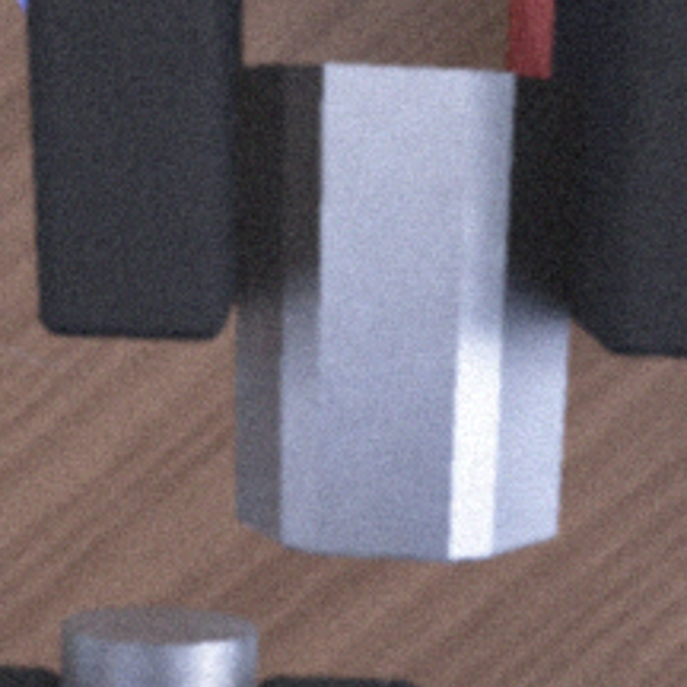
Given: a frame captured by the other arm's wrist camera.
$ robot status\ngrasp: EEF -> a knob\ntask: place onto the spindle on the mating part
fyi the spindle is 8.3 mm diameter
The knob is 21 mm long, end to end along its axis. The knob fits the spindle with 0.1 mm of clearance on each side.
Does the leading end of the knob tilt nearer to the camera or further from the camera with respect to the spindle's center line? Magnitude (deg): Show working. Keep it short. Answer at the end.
Leading end at (396, 527)
20 mm back along its center line: (410, 99)
If it were straight, that would be at (419, 101)
The difference has a component of 3.6 px nearer to the camera
At about 2.51 px/mm, that's 3.6 / 2.51 = 1.4 mm
Its tail end leans asin(1.4 / 20) = 4° that way, so its leading end points further from the camera
Answer: further, 4°
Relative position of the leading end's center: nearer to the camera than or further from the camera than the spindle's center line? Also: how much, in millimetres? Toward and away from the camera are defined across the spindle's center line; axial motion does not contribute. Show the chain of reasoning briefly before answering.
Leading end at (396, 527), spindle at (160, 624)
Gap along the axis ≈ 2.9 mm
Pushed straight on, it lands at (393, 584)
Its miss has a component of 50.5 px further from the camera
Scale that way ≈ 3.97 px/mm
Offset = 50.5 / 3.97 = 12.7 mm
Answer: further, 12.7 mm
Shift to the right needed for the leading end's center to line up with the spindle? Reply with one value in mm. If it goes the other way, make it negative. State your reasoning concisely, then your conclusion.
Leading end at (396, 527), spindle at (160, 624)
Gap along the axis ≈ 2.9 mm
Pushed straight on, it lands at (393, 584)
Its miss has a component of 230.0 px to the right
Scale that way ≈ 21.61 px/mm
Offset = 230.0 / 21.61 = 10.6 mm
Answer: -10.6
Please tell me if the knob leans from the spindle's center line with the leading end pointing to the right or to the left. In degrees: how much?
right, 2°
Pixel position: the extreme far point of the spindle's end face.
(167, 606)
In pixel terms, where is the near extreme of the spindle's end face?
(152, 645)
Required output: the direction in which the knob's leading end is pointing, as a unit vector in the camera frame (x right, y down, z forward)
[-0.05, 0.94, 0.34]
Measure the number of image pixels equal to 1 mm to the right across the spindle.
23.8
